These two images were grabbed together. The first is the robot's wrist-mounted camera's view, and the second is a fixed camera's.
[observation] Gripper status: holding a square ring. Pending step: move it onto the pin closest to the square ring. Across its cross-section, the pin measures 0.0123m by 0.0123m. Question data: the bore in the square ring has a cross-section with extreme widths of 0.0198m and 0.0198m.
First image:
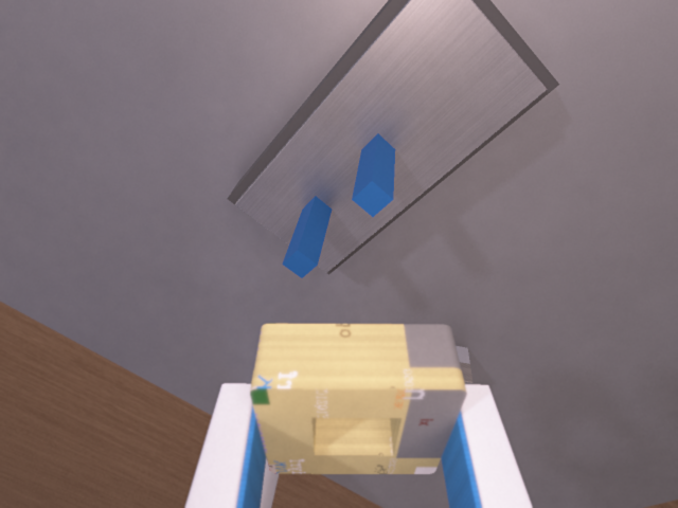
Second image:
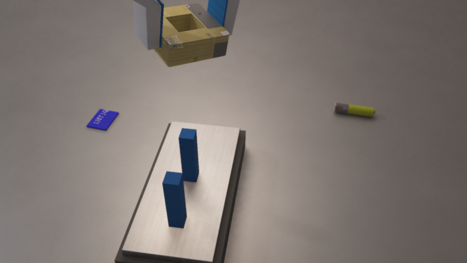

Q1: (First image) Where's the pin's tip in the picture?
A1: [372, 199]

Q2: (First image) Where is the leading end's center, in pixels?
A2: [353, 375]

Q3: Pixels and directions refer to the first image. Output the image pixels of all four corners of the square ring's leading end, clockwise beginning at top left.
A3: [259, 322], [452, 323], [425, 415], [277, 415]

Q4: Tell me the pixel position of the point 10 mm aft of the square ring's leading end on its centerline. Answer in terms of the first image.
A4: [354, 411]

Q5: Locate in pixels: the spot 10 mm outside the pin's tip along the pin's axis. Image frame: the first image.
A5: [370, 212]

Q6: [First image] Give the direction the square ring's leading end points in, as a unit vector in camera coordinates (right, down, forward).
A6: [0.00, -0.68, 0.74]

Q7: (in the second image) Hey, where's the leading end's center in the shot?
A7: [183, 44]

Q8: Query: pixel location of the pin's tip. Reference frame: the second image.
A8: [187, 133]

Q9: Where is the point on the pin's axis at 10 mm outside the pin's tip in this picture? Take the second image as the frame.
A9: [186, 124]

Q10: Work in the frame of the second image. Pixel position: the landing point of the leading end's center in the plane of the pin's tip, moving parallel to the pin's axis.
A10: [190, 136]

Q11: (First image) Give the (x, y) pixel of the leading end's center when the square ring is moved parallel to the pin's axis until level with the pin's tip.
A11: [372, 209]

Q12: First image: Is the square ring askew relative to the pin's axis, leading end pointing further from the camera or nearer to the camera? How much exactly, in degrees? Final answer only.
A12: 5 degrees nearer

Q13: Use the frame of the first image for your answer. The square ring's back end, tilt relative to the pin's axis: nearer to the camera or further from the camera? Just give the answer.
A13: Further

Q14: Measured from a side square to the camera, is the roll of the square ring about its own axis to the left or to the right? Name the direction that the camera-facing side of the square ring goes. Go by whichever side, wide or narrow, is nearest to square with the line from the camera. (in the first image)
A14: Right

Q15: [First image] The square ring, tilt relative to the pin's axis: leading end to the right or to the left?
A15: Left

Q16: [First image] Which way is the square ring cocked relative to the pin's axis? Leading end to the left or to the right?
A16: Left

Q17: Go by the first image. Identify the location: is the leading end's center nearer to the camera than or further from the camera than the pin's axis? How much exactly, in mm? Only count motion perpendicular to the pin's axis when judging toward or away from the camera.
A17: 4.7 mm further

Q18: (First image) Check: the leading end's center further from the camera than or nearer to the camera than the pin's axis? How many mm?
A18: 4.7 mm further
